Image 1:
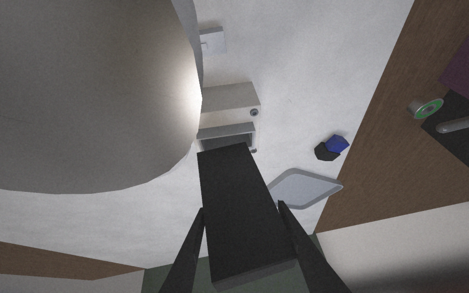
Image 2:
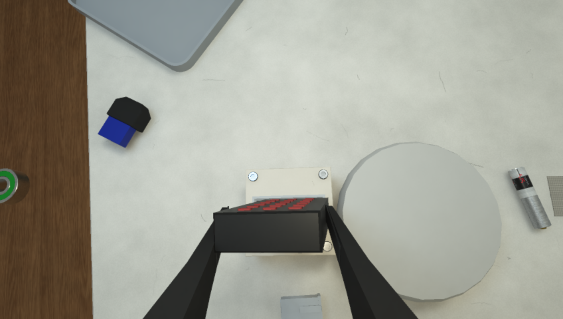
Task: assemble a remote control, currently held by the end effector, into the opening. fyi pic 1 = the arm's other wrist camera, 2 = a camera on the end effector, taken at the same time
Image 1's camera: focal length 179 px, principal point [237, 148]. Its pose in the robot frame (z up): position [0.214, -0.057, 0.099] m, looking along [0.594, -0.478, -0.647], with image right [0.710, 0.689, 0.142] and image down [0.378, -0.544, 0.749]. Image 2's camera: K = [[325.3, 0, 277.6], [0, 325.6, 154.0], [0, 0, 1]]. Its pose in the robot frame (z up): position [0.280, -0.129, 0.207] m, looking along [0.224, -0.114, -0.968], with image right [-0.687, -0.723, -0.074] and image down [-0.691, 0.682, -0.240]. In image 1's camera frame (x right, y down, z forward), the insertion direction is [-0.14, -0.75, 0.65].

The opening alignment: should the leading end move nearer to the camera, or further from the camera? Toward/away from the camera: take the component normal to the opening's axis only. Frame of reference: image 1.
Nearer
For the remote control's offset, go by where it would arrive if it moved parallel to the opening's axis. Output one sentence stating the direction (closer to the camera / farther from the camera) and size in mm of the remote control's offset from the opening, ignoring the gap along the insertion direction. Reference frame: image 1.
The remote control is 1.2 mm farther from the camera.
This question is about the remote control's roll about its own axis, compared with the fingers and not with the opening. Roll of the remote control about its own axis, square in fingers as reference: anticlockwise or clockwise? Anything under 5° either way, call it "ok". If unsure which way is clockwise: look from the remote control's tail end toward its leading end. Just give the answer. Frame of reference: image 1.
ok
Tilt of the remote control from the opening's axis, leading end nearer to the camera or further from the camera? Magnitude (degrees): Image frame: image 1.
Further, 9°
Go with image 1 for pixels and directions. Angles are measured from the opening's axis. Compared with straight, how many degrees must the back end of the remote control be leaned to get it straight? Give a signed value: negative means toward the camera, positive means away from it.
+9°
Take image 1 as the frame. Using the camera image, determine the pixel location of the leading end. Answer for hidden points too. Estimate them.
[222, 153]
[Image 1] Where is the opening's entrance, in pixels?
[227, 144]
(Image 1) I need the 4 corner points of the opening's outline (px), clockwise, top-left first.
[200, 141], [252, 133], [252, 147], [204, 154]
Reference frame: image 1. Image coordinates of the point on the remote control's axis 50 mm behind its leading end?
[237, 206]
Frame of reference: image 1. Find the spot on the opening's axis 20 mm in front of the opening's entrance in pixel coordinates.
[230, 163]
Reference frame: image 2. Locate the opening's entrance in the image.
[288, 213]
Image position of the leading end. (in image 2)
[296, 210]
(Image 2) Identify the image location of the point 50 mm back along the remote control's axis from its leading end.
[282, 220]
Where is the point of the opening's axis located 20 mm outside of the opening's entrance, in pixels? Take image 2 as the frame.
[287, 210]
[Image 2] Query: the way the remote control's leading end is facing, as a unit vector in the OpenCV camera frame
[0.18, 0.08, 0.98]
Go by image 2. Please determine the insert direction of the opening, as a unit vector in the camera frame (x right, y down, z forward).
[0.07, 0.24, 0.97]
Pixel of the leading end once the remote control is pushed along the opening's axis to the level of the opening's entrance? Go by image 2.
[296, 211]
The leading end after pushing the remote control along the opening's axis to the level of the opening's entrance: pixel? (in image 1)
[221, 146]
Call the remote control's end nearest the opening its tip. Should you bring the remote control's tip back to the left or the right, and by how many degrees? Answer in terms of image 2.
The left, 6°
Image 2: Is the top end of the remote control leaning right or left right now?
Left
